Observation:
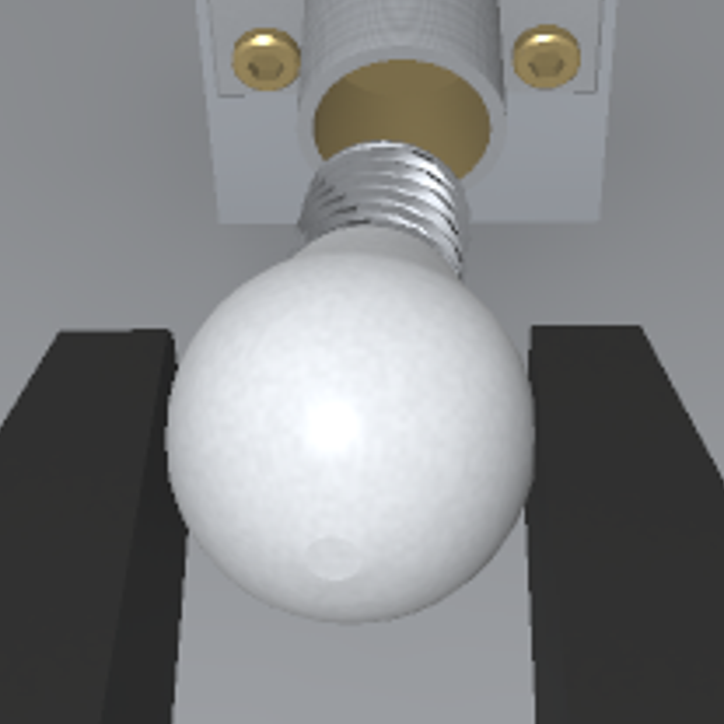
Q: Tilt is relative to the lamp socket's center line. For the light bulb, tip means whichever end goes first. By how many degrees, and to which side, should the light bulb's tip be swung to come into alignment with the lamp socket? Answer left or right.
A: 4 degrees, left
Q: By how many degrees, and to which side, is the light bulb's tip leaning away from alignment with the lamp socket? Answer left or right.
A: 4 degrees, right
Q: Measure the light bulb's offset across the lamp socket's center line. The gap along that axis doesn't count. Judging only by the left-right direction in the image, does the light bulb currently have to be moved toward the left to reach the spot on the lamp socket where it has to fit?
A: No
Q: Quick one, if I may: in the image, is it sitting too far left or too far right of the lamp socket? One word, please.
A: left
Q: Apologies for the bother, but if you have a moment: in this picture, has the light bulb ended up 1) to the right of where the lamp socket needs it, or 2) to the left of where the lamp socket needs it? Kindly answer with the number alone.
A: 2
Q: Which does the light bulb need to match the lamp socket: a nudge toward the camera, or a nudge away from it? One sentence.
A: It needs a nudge toward the camera.
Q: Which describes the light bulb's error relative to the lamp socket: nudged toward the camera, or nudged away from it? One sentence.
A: It's nudged away from the camera.
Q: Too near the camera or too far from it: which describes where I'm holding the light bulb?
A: Too far from it.
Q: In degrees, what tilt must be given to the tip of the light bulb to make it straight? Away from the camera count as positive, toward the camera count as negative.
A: -11°
